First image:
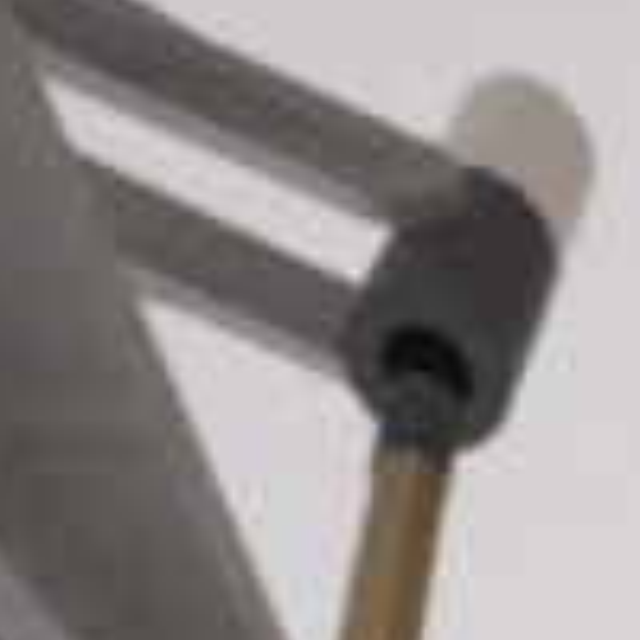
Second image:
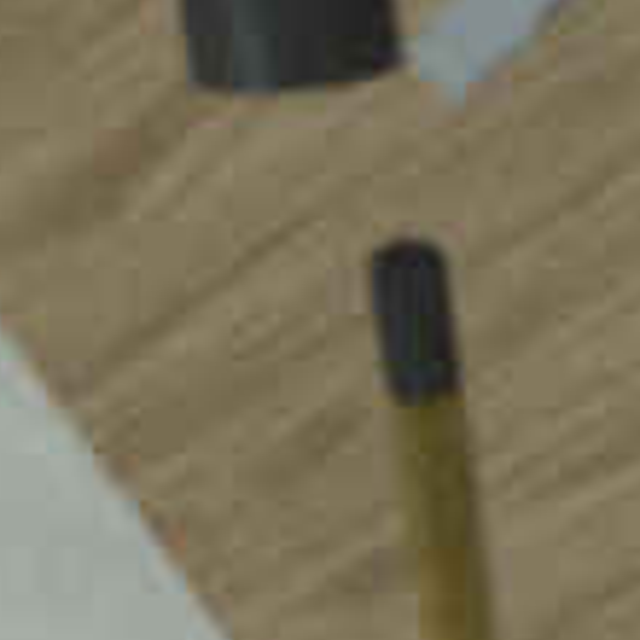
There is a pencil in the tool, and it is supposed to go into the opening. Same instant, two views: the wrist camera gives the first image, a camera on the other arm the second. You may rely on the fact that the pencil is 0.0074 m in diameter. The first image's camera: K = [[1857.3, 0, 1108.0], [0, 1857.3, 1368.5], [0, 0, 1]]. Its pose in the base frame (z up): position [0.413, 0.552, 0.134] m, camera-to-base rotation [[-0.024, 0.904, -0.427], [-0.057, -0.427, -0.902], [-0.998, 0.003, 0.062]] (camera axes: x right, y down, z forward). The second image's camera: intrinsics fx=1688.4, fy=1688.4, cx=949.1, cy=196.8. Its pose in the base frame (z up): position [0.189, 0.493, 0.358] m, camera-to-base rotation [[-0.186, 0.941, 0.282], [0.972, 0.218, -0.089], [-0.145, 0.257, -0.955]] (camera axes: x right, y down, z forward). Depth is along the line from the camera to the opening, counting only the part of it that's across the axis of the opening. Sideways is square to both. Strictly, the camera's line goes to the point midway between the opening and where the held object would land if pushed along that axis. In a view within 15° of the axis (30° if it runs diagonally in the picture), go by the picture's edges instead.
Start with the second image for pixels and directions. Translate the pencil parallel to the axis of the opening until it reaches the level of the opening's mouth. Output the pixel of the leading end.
(381, 58)

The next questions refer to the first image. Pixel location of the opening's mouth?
(426, 371)

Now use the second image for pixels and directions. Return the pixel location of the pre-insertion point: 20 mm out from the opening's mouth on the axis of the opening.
(327, 283)

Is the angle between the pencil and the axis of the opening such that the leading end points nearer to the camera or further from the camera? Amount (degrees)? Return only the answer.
Nearer, 6 degrees

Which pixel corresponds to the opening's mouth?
(298, 71)

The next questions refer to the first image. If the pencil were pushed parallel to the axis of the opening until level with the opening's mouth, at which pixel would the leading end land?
(461, 319)

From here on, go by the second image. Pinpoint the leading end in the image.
(404, 250)

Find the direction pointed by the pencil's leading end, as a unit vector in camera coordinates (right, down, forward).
[0.00, -0.92, -0.40]

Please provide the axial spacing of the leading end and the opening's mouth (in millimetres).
18.5 mm

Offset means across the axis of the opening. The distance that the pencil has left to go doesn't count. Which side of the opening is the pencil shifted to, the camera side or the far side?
The far side, 2.4 mm.

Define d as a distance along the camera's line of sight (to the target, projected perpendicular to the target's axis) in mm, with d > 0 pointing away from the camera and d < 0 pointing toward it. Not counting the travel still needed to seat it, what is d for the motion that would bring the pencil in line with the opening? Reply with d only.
-2.4

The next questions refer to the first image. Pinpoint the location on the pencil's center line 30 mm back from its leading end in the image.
(391, 573)

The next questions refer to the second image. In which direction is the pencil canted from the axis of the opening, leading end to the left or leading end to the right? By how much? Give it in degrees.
Left, 2 degrees

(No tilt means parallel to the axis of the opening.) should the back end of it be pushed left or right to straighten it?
left

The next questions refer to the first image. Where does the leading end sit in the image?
(423, 404)

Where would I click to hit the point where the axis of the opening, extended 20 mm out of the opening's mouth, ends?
(383, 465)

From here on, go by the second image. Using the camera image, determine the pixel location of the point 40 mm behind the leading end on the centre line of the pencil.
(456, 597)

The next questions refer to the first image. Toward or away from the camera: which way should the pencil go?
Away from the camera
